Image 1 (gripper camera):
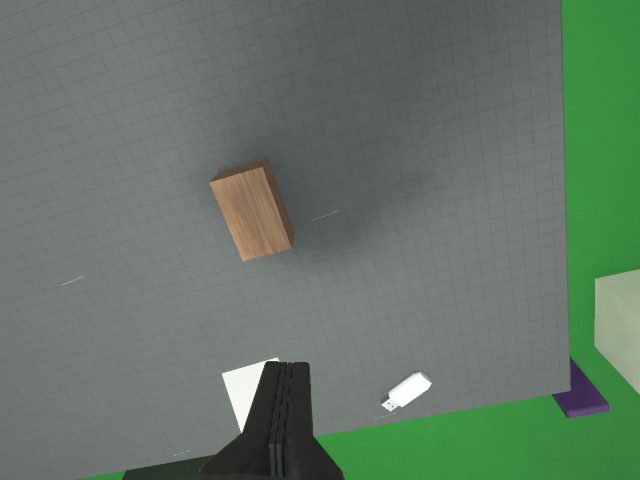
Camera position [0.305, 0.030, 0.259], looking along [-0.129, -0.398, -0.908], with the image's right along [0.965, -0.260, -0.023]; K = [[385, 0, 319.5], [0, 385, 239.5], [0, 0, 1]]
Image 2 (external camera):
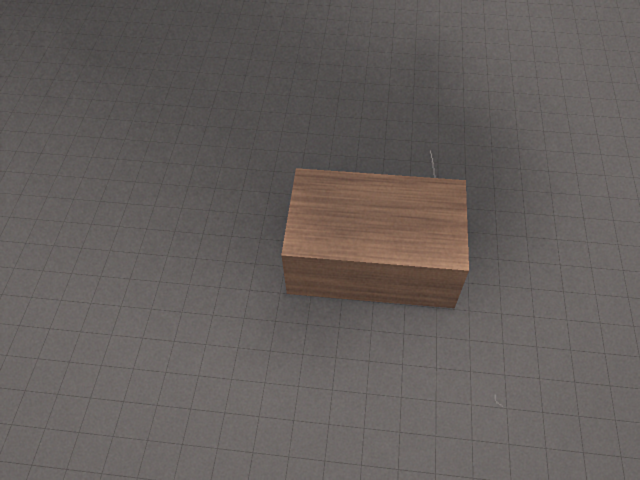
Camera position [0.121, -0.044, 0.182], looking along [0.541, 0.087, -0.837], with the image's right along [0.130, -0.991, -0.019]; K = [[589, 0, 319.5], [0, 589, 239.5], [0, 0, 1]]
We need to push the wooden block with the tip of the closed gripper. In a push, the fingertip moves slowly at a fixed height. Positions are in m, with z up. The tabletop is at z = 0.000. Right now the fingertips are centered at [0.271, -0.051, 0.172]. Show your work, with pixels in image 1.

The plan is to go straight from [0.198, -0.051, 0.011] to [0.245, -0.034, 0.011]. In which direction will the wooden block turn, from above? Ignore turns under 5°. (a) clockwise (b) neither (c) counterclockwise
Center of mass: [255, 209]
Path: [211, 229] to [267, 190]
Looking along the push, its line passes 0.006 m left of the center of mass.
Pushing on the left turns it clockwise.
Answer: a
